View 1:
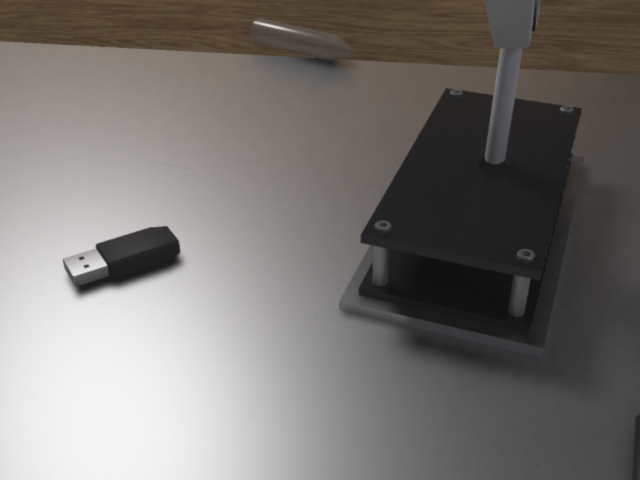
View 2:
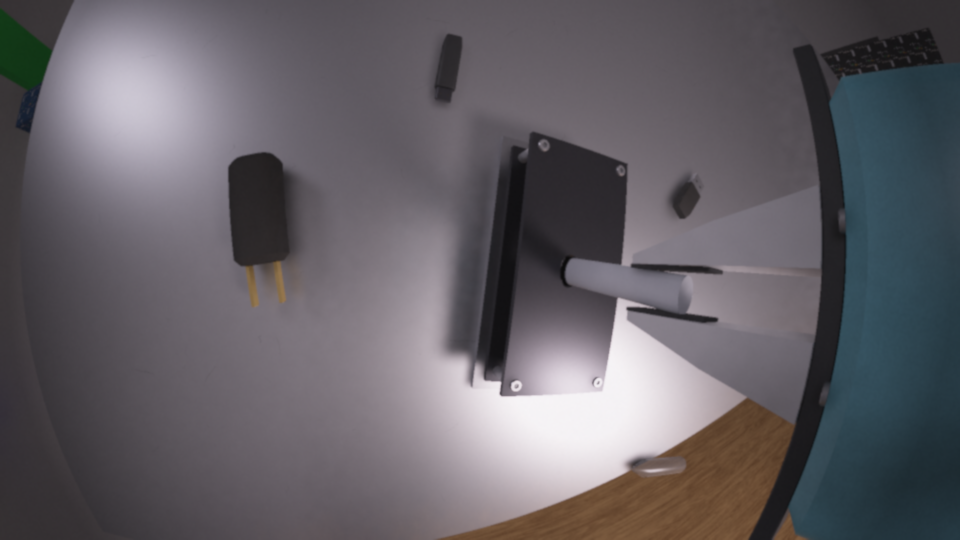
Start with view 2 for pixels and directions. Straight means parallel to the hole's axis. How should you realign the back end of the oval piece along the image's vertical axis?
Tilt it up
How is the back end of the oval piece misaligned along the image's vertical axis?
Tilted down
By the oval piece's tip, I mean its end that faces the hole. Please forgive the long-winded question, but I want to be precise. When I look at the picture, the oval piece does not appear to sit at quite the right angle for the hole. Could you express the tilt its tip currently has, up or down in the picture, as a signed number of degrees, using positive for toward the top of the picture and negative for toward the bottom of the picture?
+5°
